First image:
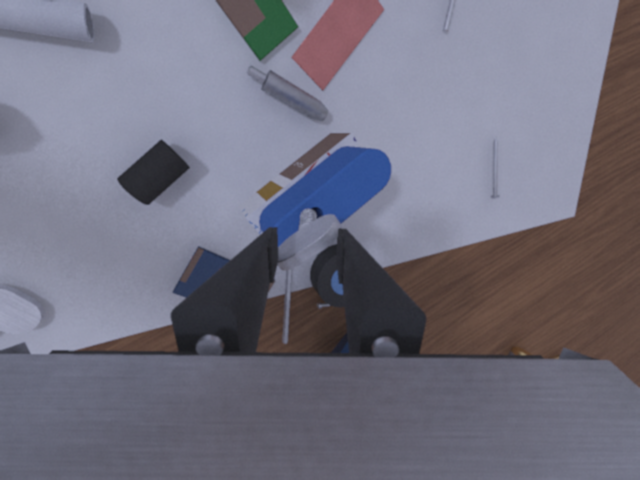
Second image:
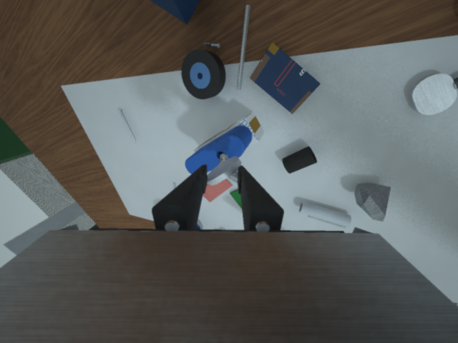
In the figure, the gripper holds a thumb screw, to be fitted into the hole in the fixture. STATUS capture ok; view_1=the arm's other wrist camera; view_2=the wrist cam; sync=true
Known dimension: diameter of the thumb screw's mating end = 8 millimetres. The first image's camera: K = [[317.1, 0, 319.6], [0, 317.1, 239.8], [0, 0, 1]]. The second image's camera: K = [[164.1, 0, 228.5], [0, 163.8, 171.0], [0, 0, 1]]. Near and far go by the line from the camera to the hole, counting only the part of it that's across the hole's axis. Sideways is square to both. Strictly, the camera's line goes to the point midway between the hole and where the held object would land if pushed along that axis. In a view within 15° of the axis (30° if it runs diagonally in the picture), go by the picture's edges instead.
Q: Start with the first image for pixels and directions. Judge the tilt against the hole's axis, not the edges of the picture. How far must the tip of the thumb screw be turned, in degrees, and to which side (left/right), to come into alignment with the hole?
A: 21 degrees, left

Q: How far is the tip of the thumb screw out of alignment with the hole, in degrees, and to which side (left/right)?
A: 21 degrees, right

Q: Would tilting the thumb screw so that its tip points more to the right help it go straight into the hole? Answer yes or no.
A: no

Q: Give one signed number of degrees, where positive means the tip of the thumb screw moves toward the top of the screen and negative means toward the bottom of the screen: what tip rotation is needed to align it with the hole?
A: -7

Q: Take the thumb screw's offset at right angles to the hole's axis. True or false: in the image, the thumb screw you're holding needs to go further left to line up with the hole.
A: False

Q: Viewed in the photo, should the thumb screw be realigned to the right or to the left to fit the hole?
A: Right
